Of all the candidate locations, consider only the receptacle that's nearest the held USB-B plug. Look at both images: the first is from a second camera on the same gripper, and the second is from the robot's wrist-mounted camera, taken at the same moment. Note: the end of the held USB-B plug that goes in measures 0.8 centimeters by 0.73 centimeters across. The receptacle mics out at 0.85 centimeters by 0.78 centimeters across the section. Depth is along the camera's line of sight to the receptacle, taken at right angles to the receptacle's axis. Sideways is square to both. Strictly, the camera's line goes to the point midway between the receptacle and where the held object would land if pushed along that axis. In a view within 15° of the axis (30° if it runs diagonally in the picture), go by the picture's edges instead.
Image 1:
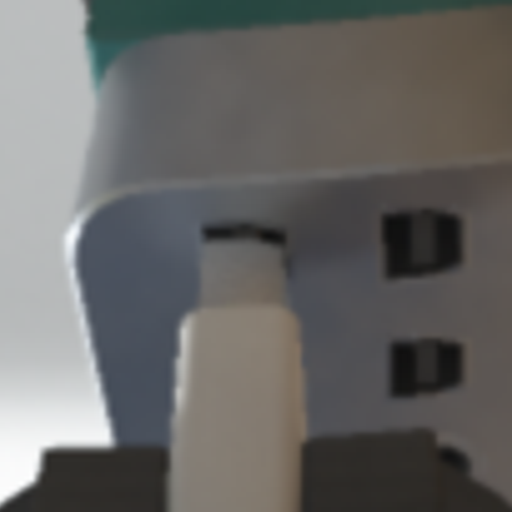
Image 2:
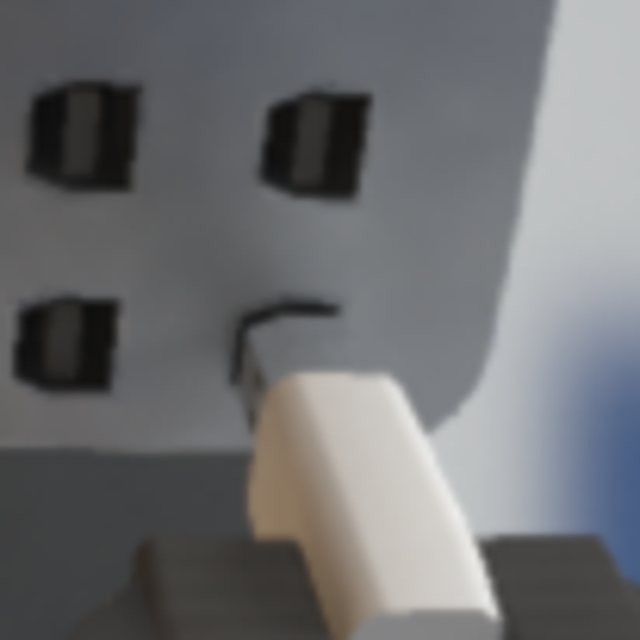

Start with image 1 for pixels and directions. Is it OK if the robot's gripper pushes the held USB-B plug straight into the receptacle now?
Yes. It's lined up and straight, so slide it straight in.

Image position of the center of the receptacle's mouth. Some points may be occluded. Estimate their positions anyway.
(246, 258)

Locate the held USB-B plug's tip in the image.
(246, 270)

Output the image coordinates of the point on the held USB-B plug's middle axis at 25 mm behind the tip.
(241, 460)

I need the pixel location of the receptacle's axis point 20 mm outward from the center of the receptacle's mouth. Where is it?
(242, 402)

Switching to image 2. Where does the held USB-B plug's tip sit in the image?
(288, 360)

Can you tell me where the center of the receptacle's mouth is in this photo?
(283, 350)

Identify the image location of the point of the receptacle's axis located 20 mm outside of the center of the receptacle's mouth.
(342, 499)

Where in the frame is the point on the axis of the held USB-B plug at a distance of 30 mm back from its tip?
(383, 608)

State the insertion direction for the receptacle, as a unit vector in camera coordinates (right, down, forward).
[0.01, -0.45, 0.89]

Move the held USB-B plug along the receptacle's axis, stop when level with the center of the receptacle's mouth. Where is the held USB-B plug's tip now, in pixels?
(284, 349)

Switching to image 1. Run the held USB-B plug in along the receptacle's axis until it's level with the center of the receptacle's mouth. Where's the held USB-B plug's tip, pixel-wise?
(246, 259)
